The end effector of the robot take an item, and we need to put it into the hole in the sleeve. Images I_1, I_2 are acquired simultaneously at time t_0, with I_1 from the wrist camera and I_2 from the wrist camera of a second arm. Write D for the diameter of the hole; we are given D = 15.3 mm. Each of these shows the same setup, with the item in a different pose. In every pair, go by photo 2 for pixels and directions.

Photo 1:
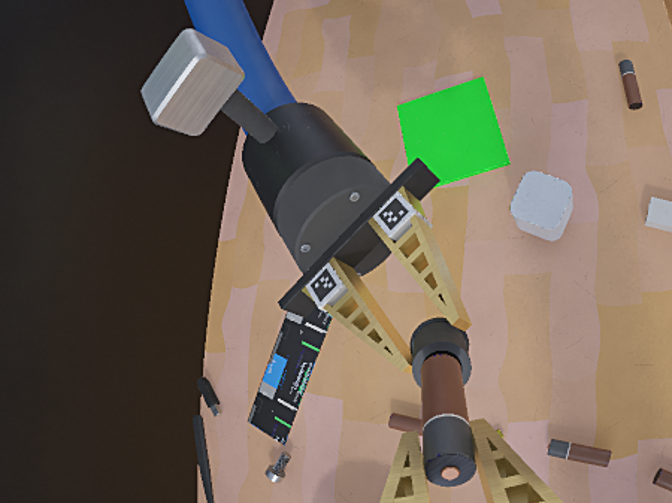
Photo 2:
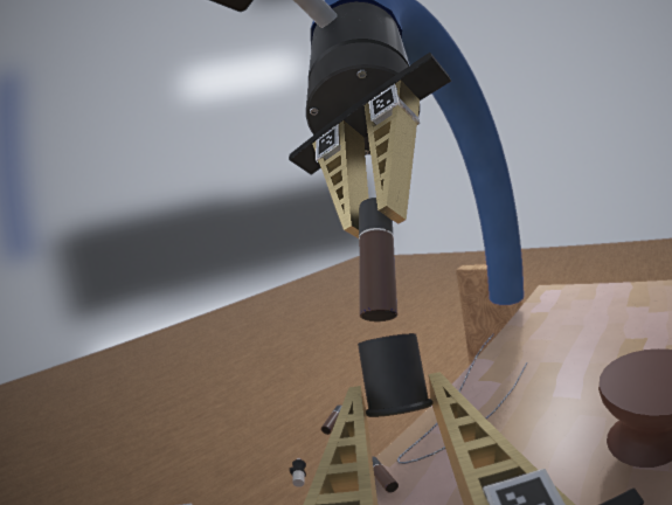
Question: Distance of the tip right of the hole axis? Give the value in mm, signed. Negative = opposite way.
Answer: -2
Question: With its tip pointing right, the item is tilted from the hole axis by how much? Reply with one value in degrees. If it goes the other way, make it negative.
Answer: -7
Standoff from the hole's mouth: 9 mm

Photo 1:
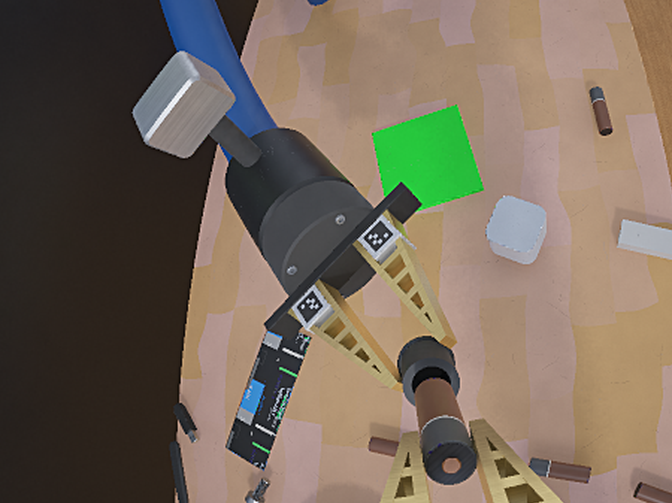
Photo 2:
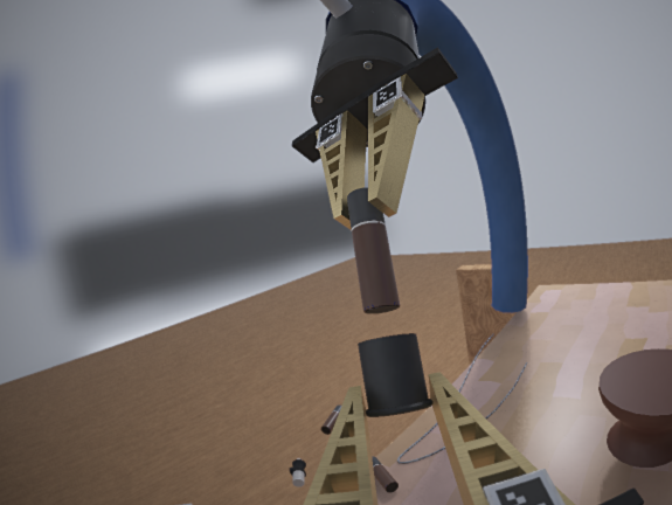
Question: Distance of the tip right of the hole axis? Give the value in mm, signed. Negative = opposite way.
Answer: 0
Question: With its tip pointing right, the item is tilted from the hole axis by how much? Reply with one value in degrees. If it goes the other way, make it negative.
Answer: 0
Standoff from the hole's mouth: 12 mm

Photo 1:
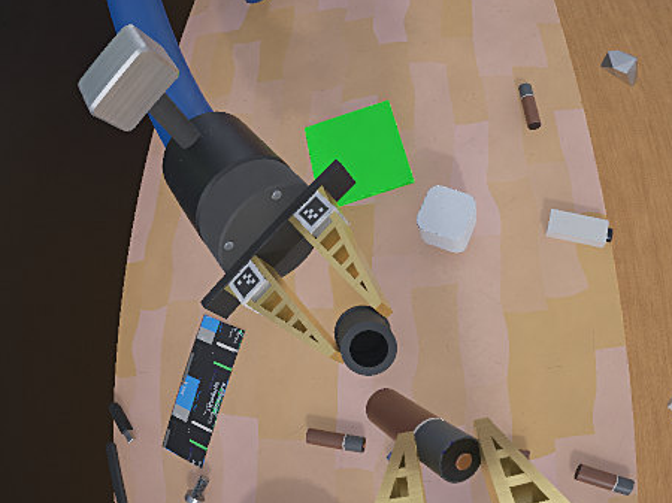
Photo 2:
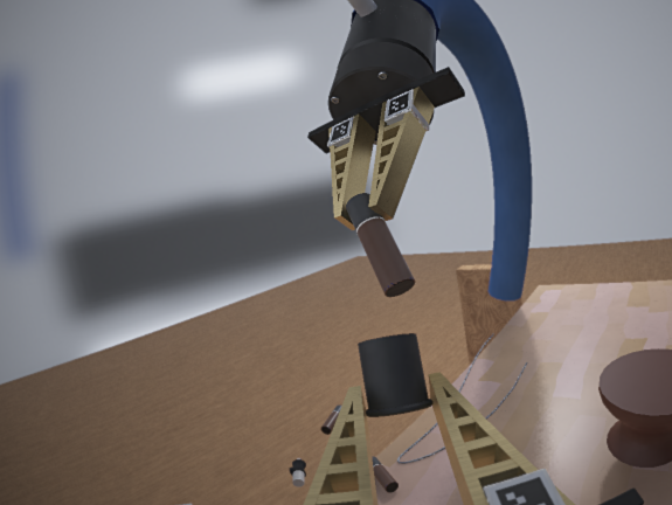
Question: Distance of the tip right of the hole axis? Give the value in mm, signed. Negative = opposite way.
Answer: 9
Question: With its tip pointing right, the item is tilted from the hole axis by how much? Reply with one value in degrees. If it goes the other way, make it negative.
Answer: 14
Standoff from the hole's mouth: 22 mm

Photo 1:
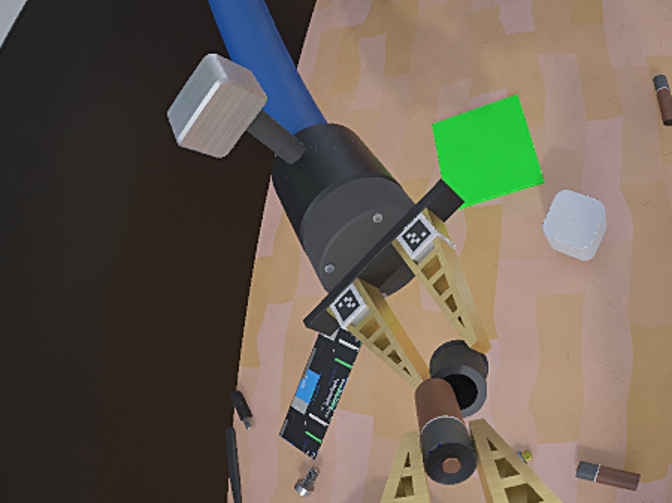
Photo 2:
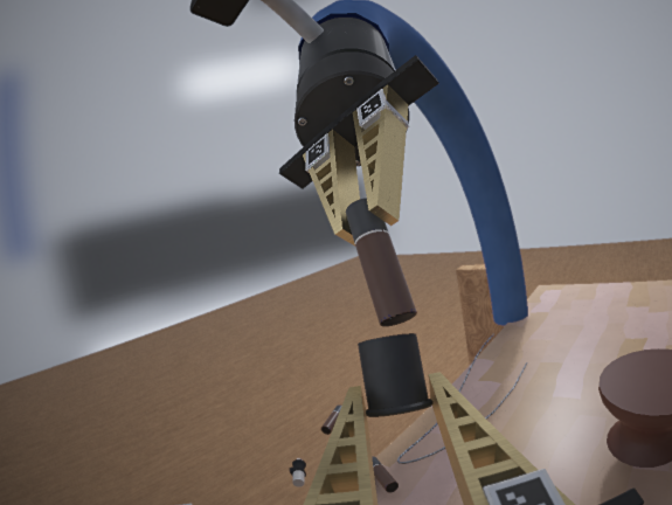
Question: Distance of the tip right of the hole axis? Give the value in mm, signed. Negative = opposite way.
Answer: 5
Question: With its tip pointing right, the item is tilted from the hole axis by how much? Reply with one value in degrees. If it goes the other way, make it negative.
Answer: 8
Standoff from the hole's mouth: 6 mm
